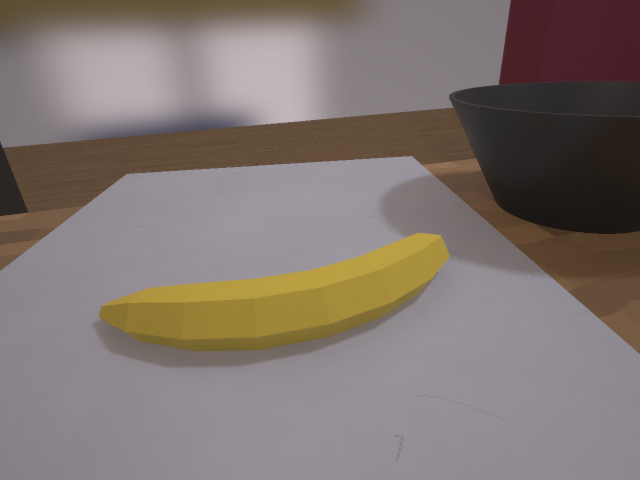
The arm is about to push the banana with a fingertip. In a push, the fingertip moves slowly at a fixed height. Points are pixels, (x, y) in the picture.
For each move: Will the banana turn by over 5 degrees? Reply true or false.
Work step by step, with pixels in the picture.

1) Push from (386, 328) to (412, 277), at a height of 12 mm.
Center of mass: (310, 292)
Looking along the push, its line passes 35 mm right of the center of mass.
Pushing on the right turns it counterclockwise.
Answer: true
